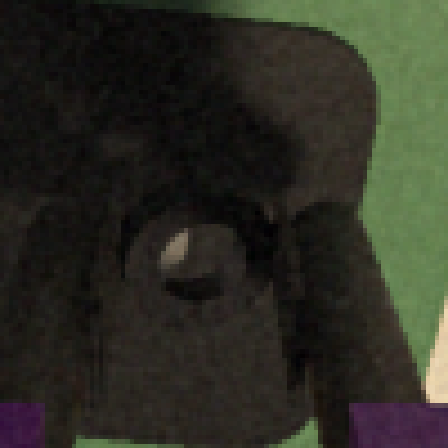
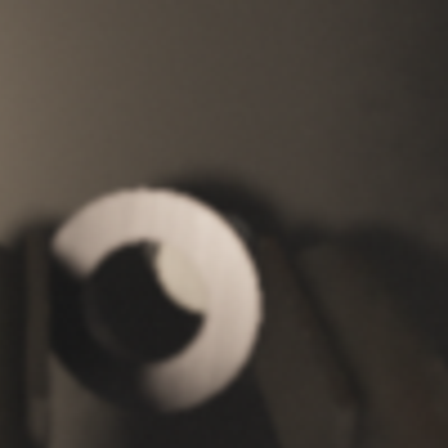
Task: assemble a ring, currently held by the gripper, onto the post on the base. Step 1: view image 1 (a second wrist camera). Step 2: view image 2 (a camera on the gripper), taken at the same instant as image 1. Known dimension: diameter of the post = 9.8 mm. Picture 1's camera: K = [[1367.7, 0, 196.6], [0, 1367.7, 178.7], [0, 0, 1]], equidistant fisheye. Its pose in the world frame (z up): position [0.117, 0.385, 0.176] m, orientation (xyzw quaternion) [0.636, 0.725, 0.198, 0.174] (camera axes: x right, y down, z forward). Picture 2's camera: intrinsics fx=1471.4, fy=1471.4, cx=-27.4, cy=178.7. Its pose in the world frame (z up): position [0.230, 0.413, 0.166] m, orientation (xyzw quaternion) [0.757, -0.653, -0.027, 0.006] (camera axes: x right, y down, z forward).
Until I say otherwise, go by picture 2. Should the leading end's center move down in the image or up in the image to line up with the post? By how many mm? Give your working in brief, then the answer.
Leading end at (156, 294), post at (209, 261)
Gap along the axis ≈ 4.4 mm
Pushed straight on, it lands at (152, 289)
Its miss has a component of 28.2 px down in the image
Scale that way ≈ 10.08 px/mm
Offset = 28.2 / 10.08 = 2.8 mm
So: Up, 2.8 mm
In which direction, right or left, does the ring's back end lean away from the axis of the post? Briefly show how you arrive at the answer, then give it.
Leading end at (156, 294)
10 mm back along its center line: (135, 308)
If it were straight, that would be at (166, 308)
The difference has a component of 30.3 px left
At about 11.24 px/mm, that's 30.3 / 11.24 = 2.7 mm
Its back end leans asin(2.7 / 10) = 16° that way, so its leading end points right
So: Left
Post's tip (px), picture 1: (151, 241)
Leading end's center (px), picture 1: (192, 241)
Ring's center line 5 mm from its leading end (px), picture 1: (202, 262)
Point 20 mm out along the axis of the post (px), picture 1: (146, 330)
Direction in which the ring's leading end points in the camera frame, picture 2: [0.30, -0.05, 0.95]
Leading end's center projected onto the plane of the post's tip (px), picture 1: (192, 223)
